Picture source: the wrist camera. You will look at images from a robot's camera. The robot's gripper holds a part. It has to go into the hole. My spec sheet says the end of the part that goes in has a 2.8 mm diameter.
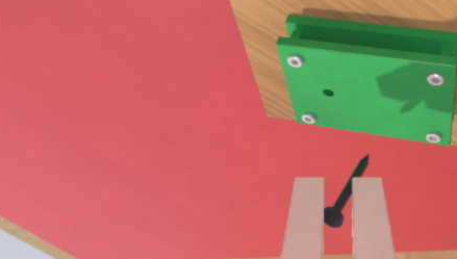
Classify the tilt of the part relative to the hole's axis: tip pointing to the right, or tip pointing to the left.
Right

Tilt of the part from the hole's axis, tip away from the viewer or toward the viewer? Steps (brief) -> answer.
If it were straight, the part would be seen about 61° from end-on
It's seen about 43° from end-on
Its tail end leans 61 - 43 = 18° toward the viewer, so its tip points away from the viewer
=> Away

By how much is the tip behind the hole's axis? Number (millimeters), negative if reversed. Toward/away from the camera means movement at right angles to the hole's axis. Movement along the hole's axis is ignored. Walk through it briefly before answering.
Tip at (368, 154), hole at (328, 92)
Gap along the axis ≈ 13.8 mm
Pushed straight in, it lands at (377, 117)
Its miss has a component of 9.9 px away from the viewer
Scale that way ≈ 1.77 px/mm
Offset = 9.9 / 1.77 = 5.6 mm
=> 5.6
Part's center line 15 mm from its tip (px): (350, 186)
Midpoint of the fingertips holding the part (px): (338, 191)
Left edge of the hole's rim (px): (322, 91)
